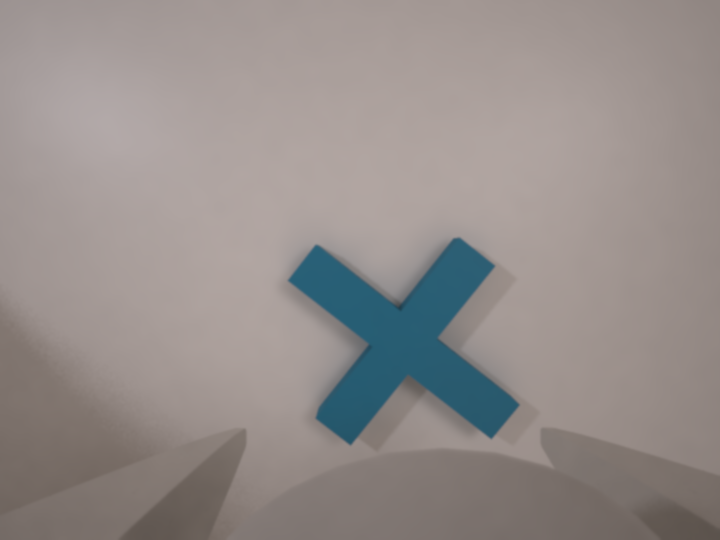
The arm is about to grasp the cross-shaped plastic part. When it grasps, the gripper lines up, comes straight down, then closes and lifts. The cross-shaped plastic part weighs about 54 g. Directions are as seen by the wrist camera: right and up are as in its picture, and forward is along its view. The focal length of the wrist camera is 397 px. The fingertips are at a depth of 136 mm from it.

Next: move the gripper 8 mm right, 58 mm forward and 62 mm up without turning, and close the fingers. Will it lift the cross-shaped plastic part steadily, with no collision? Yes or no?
No

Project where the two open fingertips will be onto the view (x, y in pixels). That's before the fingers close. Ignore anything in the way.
(296, 259) and (503, 258)
